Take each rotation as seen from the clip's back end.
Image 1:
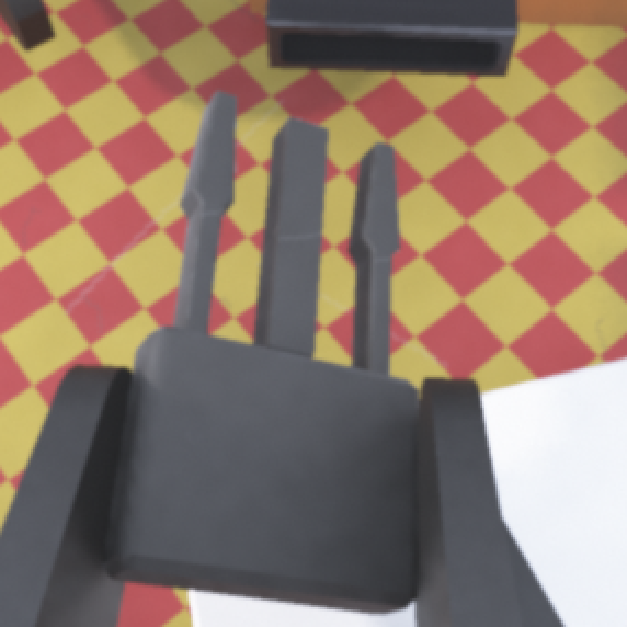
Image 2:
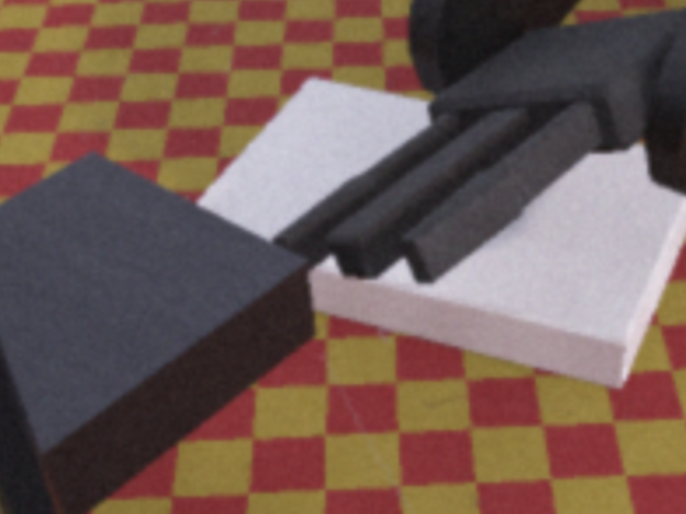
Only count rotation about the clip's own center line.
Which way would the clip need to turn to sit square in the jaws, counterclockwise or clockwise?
counterclockwise
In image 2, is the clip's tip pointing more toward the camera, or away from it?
toward
